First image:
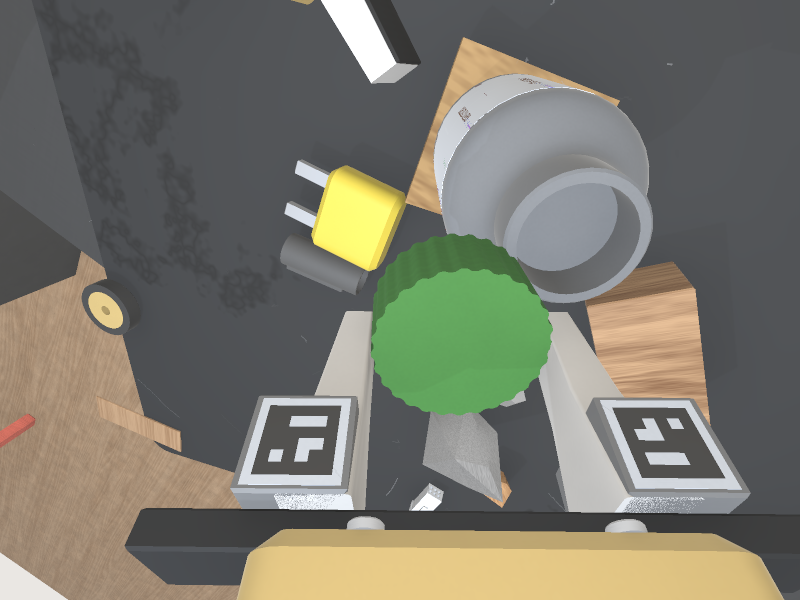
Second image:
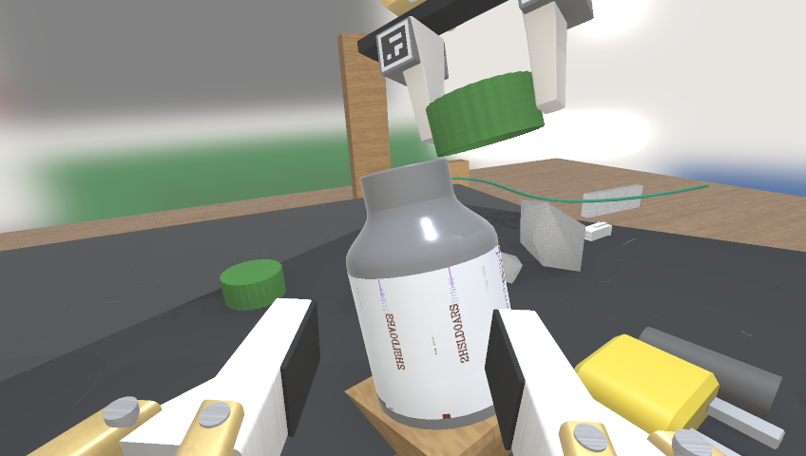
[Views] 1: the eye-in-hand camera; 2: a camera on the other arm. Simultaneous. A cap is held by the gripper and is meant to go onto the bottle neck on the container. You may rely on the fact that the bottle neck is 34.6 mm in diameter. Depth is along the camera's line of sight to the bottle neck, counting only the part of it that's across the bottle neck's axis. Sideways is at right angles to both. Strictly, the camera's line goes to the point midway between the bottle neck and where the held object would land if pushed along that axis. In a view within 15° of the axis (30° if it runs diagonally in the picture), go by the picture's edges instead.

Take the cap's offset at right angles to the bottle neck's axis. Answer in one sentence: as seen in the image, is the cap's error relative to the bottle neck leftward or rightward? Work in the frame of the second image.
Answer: Its error is rightward.

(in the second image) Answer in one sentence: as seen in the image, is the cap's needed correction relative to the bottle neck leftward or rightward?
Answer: Its needed correction is leftward.

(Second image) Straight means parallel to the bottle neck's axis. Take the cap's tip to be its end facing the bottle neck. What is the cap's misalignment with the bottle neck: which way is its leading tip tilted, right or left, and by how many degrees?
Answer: Right, 3 degrees

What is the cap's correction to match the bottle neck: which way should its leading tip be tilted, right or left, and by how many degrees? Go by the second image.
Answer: Left, 3 degrees

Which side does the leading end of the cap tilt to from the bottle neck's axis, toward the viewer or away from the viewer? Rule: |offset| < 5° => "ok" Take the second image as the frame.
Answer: ok

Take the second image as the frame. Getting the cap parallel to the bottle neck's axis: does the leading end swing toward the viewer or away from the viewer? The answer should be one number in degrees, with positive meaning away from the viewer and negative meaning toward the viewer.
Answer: 0
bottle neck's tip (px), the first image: (577, 242)
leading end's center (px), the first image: (450, 306)
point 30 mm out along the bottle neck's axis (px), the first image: (634, 312)
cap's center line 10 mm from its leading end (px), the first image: (456, 328)
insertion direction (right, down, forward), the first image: [0.02, -0.52, 0.85]
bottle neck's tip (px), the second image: (402, 168)
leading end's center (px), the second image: (488, 142)
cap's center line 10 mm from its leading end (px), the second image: (482, 115)
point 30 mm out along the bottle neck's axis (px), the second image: (386, 89)
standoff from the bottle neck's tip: 2 mm
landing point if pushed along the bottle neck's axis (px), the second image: (490, 148)
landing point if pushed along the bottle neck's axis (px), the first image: (450, 301)

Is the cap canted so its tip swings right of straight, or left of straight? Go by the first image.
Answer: Left

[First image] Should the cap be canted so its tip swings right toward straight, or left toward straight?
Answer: Right

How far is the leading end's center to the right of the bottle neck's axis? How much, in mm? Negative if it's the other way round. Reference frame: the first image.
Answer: -33

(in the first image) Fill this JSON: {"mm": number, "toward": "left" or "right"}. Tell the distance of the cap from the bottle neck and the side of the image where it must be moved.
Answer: {"mm": 33, "toward": "right"}
